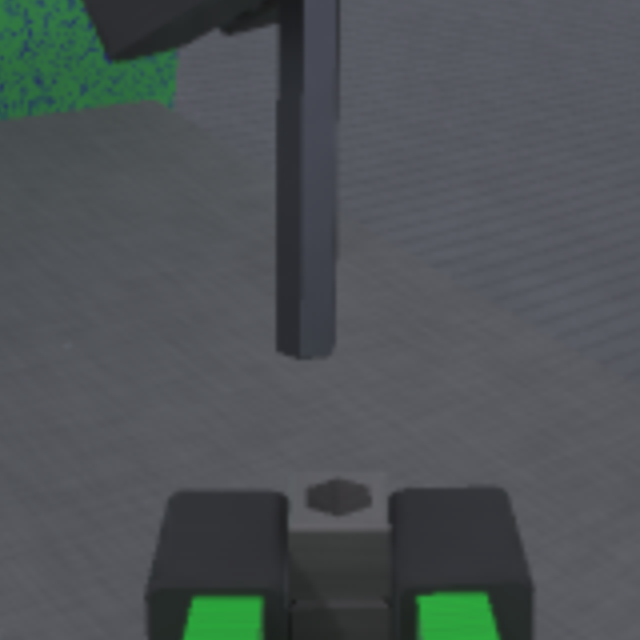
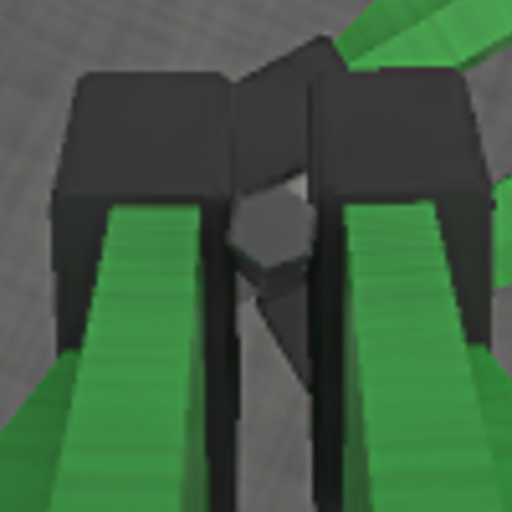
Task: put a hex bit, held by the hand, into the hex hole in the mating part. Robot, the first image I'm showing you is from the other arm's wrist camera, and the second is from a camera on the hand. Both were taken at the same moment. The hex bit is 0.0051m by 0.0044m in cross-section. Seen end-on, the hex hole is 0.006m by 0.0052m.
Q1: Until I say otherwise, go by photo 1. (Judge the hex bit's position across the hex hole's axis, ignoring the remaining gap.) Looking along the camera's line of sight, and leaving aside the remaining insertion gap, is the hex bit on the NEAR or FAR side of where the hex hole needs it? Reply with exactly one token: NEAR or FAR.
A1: FAR

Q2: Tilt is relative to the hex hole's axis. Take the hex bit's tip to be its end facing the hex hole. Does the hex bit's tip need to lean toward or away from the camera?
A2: It needs to lean away from the camera.

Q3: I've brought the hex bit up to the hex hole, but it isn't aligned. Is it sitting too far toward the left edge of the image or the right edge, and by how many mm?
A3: The left edge, 2 mm

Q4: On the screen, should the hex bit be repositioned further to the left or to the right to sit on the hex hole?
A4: It should be repositioned further to the right.

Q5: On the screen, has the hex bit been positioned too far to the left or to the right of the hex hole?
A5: It has been positioned too far to the left.

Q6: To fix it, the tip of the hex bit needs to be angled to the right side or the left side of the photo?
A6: It needs to be angled to the right side.

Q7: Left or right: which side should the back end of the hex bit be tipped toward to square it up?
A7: Left

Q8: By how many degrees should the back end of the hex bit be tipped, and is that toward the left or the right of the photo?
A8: 2°, toward the left.

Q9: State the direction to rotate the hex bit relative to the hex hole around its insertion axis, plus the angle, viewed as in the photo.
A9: counterclockwise, 9°

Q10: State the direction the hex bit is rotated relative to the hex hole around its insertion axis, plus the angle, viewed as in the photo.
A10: clockwise, 9°
